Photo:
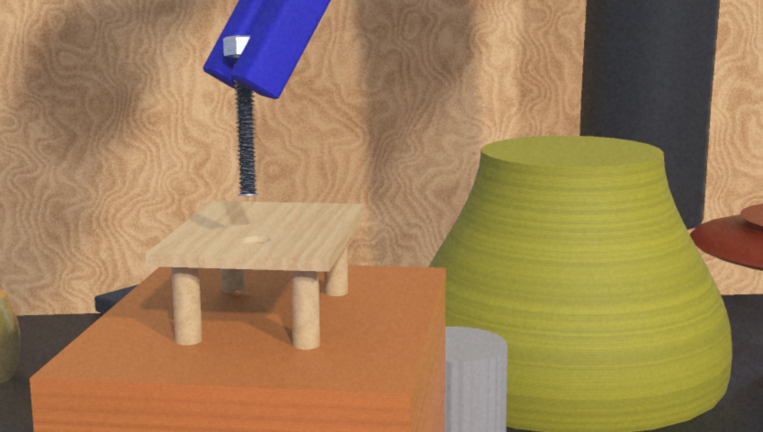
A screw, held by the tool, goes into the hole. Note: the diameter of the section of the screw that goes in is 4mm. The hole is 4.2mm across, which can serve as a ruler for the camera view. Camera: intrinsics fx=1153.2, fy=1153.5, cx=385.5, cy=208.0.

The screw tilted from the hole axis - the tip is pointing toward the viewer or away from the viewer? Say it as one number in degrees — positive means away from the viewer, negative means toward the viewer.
-12
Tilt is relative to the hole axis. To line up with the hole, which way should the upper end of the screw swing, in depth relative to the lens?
Toward the lens
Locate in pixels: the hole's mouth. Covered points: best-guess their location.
(255, 240)
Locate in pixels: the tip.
(248, 196)
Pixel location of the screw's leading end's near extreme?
(248, 196)
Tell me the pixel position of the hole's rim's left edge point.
(244, 240)
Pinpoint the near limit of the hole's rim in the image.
(255, 242)
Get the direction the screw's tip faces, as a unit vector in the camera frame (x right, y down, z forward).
[0.03, 1.00, 0.02]
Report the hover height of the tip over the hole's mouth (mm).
8 mm
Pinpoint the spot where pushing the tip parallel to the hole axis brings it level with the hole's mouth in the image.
(249, 240)
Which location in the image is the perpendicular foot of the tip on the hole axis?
(253, 195)
